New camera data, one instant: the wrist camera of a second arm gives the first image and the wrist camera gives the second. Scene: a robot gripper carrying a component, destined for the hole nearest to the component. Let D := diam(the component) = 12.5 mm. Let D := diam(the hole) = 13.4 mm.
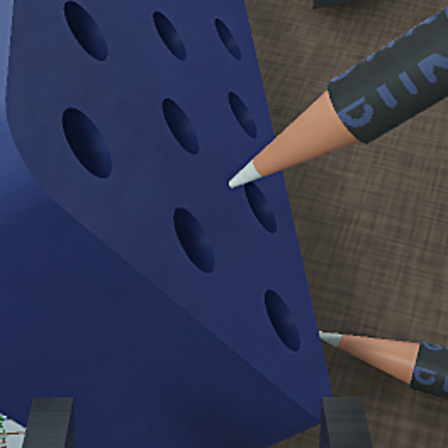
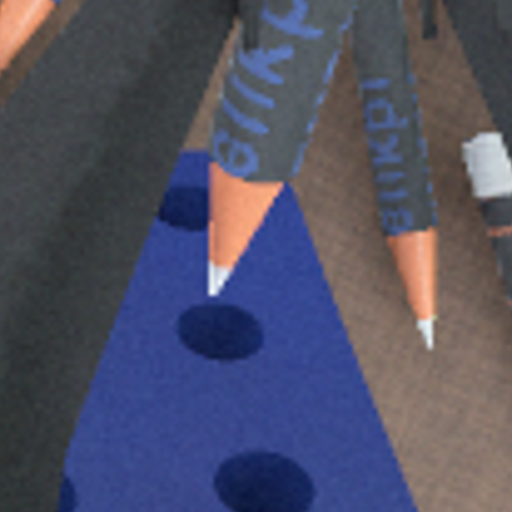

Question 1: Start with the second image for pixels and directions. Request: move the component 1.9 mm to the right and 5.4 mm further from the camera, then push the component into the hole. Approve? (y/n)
No. Swing the component's rear end 6° to the left and 6° further from the camera, pivoting on its leading end. Then make that move, and slide it straight in.
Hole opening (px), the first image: (194, 240)
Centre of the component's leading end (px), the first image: (230, 184)
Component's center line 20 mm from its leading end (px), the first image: (318, 130)
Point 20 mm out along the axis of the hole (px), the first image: (285, 190)
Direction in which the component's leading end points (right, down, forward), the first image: [-0.75, 0.51, 0.41]
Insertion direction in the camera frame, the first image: [-0.82, 0.49, 0.29]
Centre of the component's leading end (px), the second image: (212, 292)
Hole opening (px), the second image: (220, 331)
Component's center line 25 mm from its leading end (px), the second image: (251, 161)
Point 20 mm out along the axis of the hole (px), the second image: (235, 225)
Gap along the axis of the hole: 11.7 mm
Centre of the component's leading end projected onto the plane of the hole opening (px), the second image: (204, 353)
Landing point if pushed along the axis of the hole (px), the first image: (178, 213)
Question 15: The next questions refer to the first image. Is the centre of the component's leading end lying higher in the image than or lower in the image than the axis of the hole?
Higher
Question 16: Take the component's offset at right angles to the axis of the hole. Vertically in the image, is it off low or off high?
High
